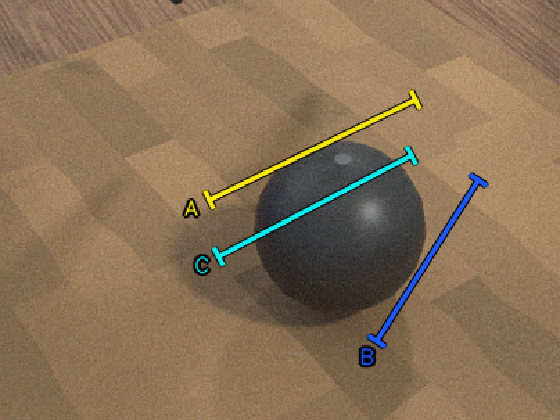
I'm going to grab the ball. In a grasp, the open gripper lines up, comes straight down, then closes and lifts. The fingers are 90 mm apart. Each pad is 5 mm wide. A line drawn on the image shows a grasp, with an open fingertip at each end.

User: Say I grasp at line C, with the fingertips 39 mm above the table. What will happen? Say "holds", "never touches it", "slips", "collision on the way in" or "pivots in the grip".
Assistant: holds
